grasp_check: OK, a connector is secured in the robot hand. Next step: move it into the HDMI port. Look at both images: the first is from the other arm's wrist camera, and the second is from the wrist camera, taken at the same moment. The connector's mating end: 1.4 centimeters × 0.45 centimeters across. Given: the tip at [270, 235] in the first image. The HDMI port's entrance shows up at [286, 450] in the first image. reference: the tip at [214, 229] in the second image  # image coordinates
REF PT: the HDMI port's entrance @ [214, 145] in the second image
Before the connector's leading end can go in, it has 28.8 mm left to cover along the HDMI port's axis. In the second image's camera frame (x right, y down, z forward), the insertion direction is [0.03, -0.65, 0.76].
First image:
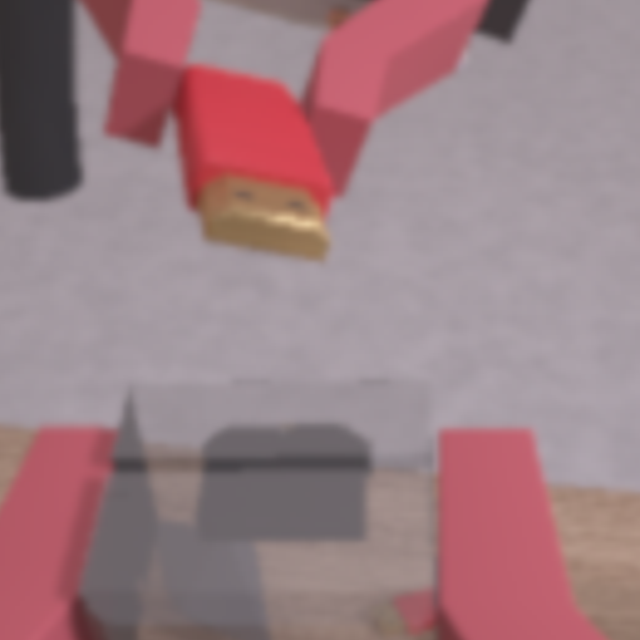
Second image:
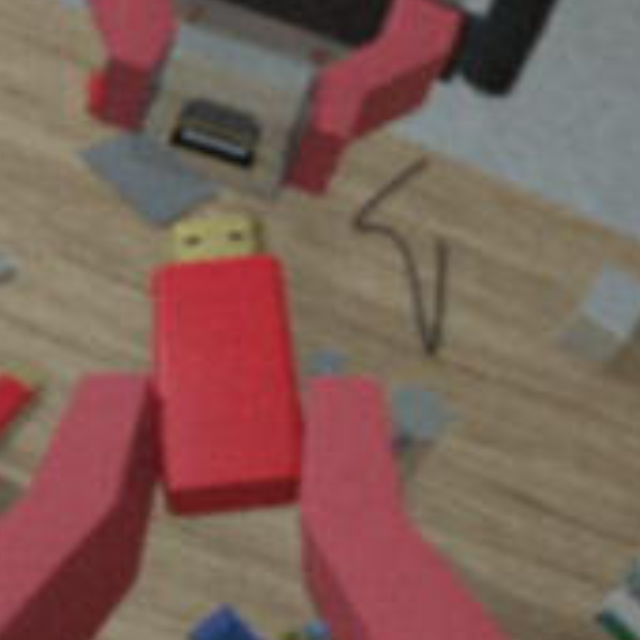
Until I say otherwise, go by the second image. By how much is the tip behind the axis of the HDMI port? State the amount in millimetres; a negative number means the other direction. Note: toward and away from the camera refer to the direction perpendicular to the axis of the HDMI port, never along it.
-5.1
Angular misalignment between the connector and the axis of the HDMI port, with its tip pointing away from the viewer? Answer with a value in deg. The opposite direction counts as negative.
-3.7
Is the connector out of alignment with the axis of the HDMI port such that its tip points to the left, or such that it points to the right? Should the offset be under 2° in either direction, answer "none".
Left
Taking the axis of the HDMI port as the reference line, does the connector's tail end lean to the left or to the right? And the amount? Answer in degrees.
Right, 12.5°
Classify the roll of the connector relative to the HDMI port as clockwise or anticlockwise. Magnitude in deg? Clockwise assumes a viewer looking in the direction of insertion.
Anticlockwise, 20.5°
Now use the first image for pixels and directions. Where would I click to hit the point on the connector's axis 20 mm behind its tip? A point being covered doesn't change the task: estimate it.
[249, 159]
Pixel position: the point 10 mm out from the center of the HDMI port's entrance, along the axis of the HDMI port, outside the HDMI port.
[292, 382]
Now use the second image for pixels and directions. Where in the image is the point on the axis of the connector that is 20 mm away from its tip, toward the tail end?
[221, 340]
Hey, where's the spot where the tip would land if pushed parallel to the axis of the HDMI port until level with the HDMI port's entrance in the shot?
[242, 125]
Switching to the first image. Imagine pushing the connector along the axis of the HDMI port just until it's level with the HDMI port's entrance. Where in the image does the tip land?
[244, 407]
